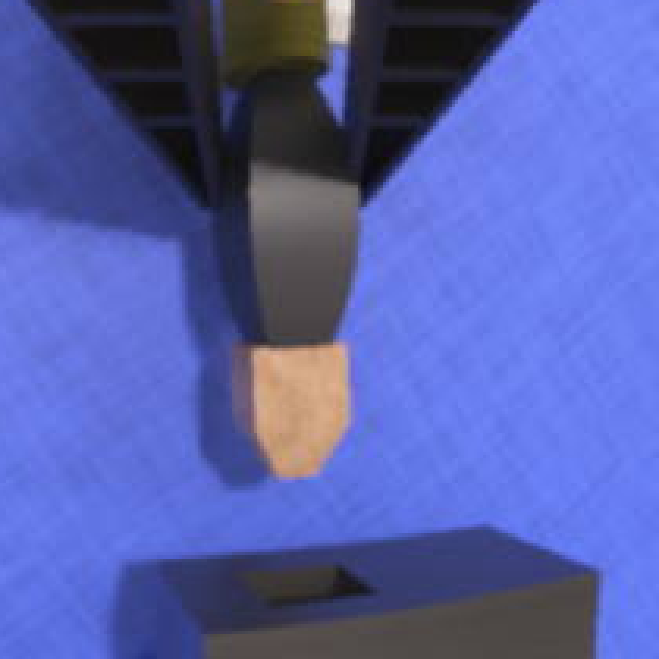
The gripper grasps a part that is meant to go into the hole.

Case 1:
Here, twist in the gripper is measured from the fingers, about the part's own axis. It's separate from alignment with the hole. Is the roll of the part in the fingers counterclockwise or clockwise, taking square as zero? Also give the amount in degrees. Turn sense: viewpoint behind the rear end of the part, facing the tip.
counterclockwise, 16.7°

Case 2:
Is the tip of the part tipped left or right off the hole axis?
right

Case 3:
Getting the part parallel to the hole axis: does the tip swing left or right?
left

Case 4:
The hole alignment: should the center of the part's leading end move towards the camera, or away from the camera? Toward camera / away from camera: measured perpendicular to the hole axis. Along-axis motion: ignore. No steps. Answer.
towards

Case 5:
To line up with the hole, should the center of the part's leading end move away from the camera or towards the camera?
towards

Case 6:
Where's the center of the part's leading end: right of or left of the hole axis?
left

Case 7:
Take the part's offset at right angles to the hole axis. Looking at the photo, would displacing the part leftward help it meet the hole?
No

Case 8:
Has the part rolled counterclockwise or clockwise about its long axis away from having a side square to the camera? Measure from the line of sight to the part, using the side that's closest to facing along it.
counterclockwise

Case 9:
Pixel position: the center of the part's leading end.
(291, 473)

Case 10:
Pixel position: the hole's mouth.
(306, 584)

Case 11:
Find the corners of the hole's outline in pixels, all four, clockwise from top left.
(237, 573), (337, 563), (380, 593), (269, 607)

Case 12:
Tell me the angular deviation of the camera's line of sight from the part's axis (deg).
77.3°

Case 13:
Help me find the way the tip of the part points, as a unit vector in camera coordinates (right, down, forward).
[0.04, 0.99, -0.13]

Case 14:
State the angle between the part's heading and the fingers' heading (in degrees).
67.7°

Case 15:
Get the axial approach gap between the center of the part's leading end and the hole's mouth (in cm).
1.3 cm

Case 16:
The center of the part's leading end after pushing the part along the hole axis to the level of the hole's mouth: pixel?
(292, 552)

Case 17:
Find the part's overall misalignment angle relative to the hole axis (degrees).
2.5°
